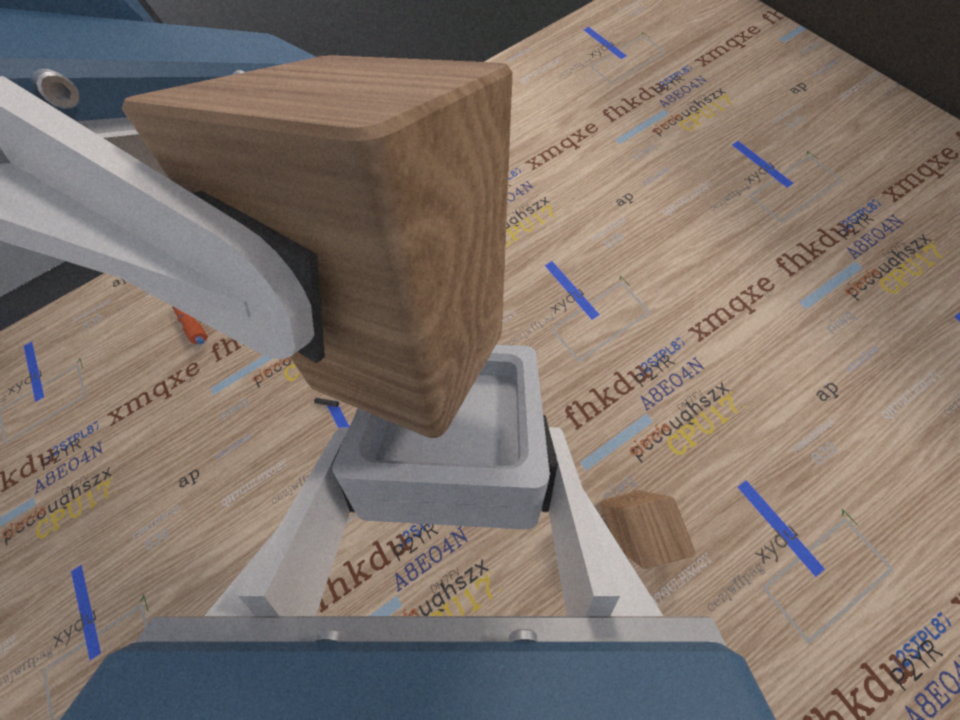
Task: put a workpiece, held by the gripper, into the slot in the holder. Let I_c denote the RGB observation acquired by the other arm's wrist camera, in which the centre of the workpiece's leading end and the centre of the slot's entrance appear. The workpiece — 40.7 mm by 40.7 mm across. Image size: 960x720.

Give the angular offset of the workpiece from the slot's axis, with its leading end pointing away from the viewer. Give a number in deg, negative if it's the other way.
8
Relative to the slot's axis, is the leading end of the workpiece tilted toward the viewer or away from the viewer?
away
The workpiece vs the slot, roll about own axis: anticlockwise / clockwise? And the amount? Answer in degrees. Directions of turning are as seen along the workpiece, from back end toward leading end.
clockwise, 21°
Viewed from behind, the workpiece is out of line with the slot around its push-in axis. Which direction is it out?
Clockwise
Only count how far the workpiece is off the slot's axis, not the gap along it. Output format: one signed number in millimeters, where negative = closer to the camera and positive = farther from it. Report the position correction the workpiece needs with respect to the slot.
-4.6
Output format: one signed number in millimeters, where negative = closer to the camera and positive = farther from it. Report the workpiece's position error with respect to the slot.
4.6
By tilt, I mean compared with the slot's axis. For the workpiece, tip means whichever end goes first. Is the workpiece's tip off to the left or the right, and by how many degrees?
The right, 2°
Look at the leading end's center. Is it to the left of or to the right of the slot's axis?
left
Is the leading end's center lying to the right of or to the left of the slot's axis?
left
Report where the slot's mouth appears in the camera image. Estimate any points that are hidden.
[451, 399]
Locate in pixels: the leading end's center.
[411, 357]
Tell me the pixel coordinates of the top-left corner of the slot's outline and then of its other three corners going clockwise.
[400, 353], [517, 357], [521, 462], [362, 455]
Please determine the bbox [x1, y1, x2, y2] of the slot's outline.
[362, 353, 521, 462]
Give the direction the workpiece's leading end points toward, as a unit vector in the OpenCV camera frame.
[0.02, 0.66, 0.75]
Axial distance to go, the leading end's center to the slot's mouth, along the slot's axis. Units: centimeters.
1.48 cm
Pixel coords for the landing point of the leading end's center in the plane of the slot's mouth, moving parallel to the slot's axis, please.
[418, 393]
